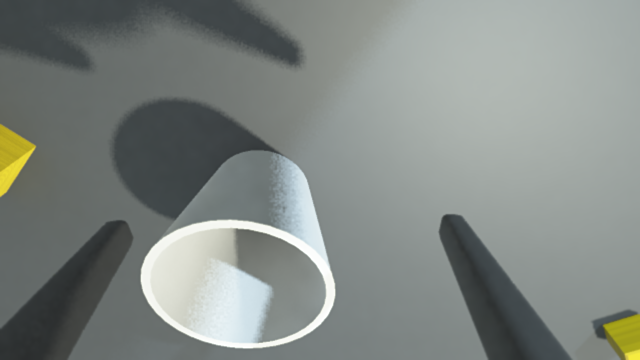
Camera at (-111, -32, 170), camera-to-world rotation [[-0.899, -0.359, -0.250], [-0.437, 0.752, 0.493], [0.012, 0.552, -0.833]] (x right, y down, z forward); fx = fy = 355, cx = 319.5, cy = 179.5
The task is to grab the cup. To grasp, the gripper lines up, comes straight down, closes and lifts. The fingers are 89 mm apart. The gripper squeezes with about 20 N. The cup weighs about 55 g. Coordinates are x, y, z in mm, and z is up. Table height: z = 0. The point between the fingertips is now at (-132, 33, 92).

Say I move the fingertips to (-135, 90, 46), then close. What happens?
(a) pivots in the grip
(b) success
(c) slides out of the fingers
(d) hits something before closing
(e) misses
b

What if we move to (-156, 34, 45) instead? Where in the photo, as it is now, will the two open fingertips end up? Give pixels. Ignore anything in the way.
(239, 174) and (453, 170)

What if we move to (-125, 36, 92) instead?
(101, 229) and (412, 223)

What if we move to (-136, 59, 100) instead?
(120, 307) and (408, 302)
